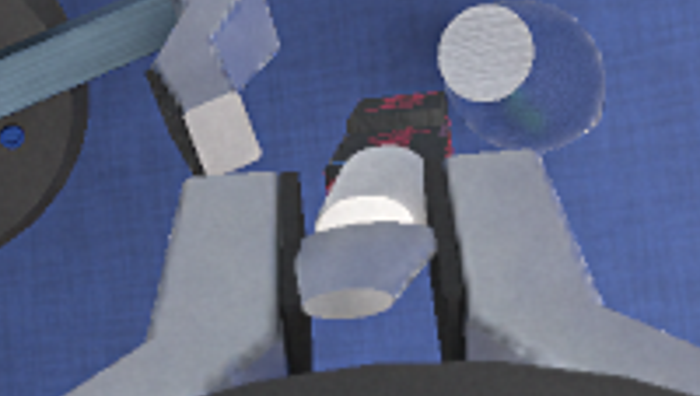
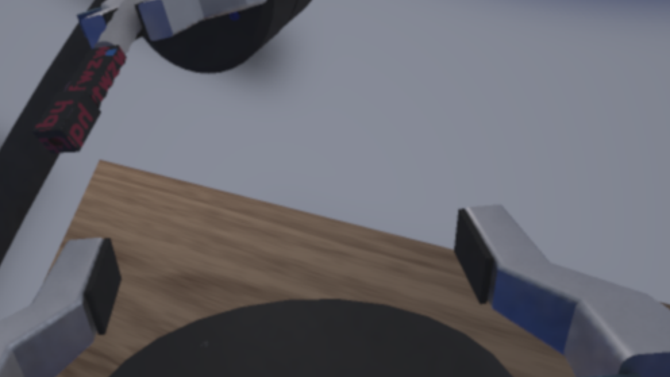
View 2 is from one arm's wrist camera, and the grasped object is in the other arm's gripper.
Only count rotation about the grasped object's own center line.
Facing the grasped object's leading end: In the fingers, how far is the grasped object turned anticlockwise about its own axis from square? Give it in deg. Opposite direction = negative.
-2

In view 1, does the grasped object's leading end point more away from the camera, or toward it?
Away
